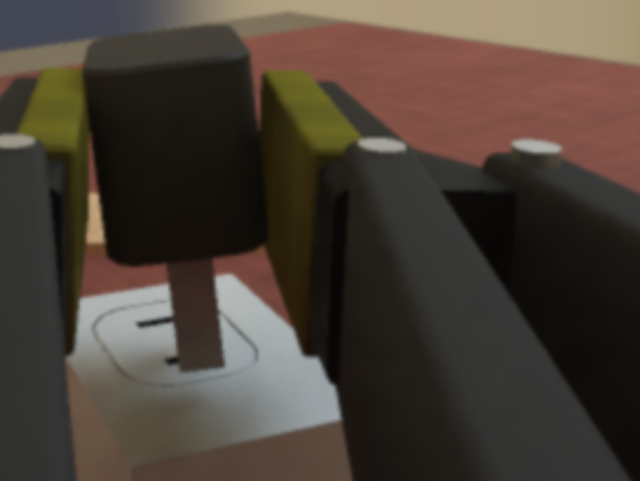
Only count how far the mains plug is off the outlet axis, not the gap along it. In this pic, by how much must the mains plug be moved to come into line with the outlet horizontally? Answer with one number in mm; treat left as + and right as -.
+4 mm
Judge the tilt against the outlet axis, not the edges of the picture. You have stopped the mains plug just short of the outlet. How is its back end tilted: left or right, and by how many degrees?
Left, 6°
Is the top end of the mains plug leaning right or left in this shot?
Left.
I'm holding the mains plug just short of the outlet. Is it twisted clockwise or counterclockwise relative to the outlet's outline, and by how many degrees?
Clockwise, 19 degrees.
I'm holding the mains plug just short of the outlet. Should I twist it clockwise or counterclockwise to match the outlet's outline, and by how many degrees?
Counterclockwise, 19 degrees.
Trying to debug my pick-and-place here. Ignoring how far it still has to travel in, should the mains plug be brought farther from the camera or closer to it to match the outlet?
Farther
